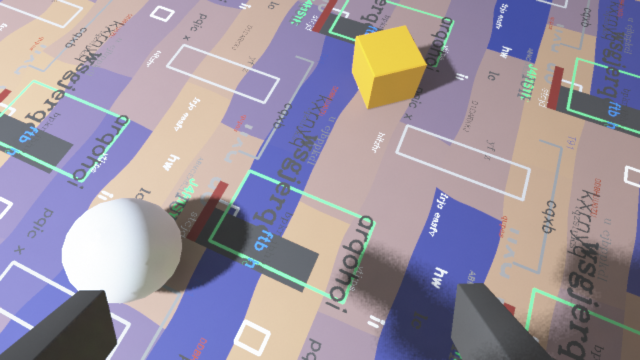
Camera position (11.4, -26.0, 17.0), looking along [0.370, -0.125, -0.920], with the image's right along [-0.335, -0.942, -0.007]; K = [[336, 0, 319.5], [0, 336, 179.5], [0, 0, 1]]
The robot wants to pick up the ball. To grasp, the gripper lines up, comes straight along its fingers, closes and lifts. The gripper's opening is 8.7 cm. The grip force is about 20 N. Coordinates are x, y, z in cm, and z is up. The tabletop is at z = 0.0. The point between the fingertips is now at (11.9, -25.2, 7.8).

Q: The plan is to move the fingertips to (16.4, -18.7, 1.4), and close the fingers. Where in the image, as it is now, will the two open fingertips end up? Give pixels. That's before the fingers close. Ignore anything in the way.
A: (38, 270) and (229, 267)

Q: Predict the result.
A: It's held firmly, and lifts cleanly.

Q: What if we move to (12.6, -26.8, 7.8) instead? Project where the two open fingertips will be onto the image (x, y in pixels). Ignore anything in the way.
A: (171, 268) and (496, 263)

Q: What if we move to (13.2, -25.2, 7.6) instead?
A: (110, 268) and (428, 263)

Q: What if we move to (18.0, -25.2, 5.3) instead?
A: (131, 157) and (355, 153)

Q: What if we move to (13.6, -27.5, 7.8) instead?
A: (188, 226) and (497, 221)

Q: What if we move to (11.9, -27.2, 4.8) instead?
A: (223, 297) and (476, 292)
